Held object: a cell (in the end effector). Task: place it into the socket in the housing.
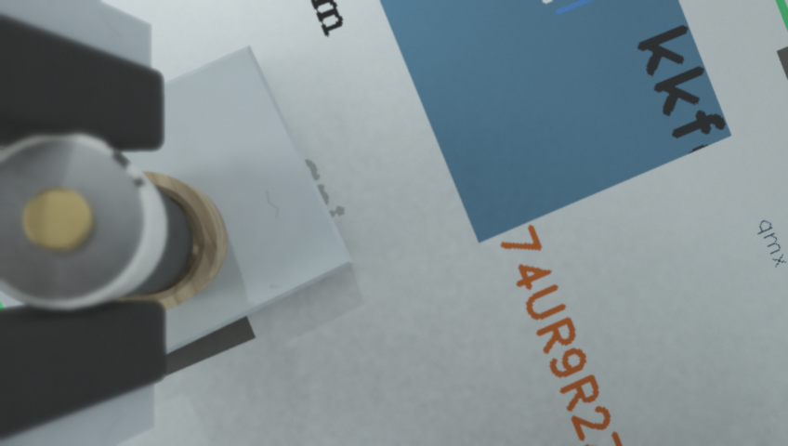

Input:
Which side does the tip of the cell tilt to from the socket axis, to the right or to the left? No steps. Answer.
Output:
left
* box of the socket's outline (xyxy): [88, 190, 197, 295]
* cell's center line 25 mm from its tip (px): (112, 234)
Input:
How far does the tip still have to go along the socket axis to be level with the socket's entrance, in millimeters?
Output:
Hard to tell from nearly end-on: about 0 to 4 mm. A side view would help.
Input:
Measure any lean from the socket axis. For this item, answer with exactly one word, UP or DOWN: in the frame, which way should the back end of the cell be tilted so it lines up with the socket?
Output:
DOWN
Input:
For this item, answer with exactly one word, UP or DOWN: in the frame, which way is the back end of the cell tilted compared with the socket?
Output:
UP
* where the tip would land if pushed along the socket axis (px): (143, 242)
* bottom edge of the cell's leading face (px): (142, 292)
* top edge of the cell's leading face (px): (142, 193)
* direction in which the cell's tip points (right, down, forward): [-0.18, 0.05, 0.98]
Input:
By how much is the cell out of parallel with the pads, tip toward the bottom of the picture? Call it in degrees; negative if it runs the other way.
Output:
+3
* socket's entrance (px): (143, 242)
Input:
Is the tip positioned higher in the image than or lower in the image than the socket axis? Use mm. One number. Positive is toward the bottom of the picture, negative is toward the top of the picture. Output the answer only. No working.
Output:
0.0
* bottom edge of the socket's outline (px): (143, 295)
